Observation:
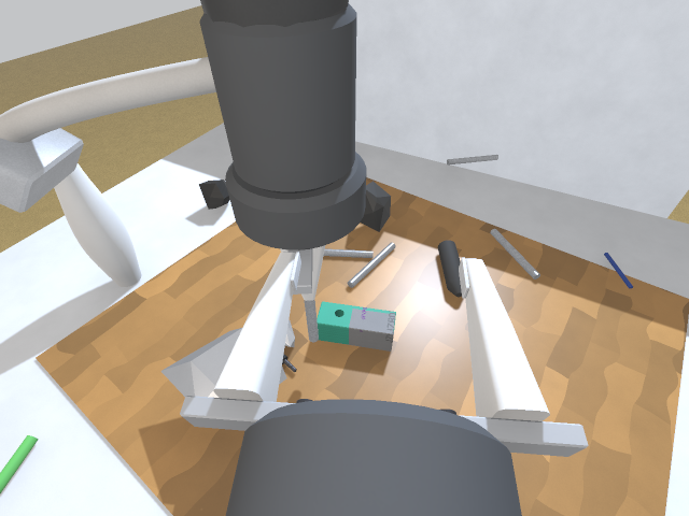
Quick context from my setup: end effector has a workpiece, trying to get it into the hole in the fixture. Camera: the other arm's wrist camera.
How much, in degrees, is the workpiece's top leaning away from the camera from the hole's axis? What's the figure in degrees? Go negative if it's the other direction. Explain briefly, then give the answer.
If it were straight, the workpiece would be seen about 34° from end-on
It's seen about 36° from end-on
Its top leans 36 - 34 = 2° away from the camera, so its leading end points toward the camera
Final answer: 2
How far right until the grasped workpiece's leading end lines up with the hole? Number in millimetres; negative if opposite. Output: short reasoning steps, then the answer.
Leading end at [313, 338], hole at [339, 313]
Gap along the axis ≈ 7.7 mm
Pushed straight in, it lands at [314, 343]
Its miss has a component of 27.0 px left
Scale that way ≈ 1.2 px/mm
Offset = 27.0 / 1.2 = 22.5 mm
Final answer: 22.5
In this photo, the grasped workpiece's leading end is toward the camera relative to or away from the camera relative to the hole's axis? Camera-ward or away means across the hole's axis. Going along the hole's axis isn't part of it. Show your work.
Leading end at [313, 338], hole at [339, 313]
Gap along the axis ≈ 7.7 mm
Pushed straight in, it lands at [314, 343]
Its miss has a component of 28.4 px toward the camera
Scale that way ≈ 0.99 px/mm
Offset = 28.4 / 0.99 = 28.7 mm
Final answer: toward
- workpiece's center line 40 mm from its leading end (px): [310, 304]
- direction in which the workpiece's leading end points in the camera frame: [0.02, 0.74, 0.68]
